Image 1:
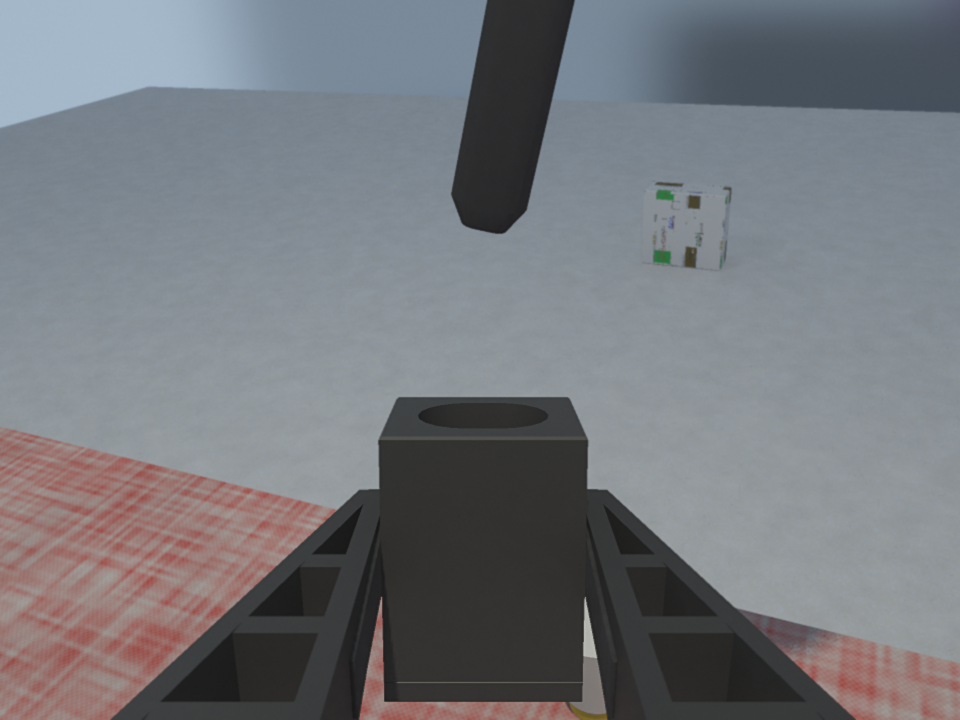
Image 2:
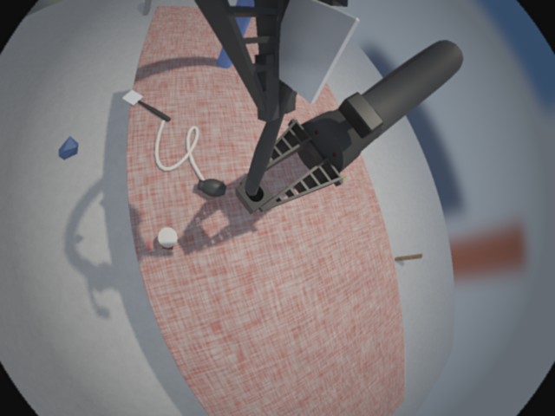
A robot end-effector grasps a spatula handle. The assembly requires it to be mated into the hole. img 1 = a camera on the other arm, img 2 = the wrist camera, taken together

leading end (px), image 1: x=483, y=226
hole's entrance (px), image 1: x=483, y=414
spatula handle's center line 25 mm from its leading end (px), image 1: x=518, y=57
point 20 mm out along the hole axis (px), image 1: x=483, y=280
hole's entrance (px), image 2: x=254, y=192
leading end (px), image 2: x=249, y=191
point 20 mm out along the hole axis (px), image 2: x=256, y=188
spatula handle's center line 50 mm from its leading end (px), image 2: x=263, y=150
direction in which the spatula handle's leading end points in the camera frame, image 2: [-0.28, 0.42, 0.86]
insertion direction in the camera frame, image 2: [-0.20, 0.11, 0.97]
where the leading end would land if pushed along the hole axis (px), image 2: x=247, y=197
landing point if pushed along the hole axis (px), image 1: x=483, y=402
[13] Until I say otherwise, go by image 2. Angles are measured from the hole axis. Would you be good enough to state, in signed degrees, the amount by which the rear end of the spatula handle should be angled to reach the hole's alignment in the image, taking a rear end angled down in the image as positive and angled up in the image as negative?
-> +19°
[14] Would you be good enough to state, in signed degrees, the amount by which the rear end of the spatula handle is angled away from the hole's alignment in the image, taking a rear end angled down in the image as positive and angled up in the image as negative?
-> -19°
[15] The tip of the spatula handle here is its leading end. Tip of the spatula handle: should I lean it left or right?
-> Right.
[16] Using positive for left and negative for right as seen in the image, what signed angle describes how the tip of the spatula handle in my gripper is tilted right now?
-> 5°
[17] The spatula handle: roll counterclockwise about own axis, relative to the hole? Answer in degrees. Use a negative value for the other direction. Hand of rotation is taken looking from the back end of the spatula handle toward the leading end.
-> -3
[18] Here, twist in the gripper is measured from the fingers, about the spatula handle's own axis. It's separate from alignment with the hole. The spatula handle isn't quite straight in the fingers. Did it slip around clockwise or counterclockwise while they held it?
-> It slipped around clockwise, 8 degrees.
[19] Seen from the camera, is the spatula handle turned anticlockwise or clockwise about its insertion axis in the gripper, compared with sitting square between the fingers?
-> Clockwise
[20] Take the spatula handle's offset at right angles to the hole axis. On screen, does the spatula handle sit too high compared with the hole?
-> No
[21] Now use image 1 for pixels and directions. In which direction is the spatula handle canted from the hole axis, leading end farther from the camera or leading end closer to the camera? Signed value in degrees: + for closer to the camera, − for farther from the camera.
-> -16
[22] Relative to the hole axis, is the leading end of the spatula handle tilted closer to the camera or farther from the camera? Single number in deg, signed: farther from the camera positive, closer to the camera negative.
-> +16
